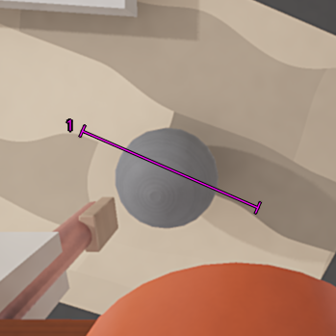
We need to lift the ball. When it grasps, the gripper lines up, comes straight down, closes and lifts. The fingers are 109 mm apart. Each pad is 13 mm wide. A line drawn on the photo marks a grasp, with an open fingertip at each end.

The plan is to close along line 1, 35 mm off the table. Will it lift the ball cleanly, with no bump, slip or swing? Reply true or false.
true
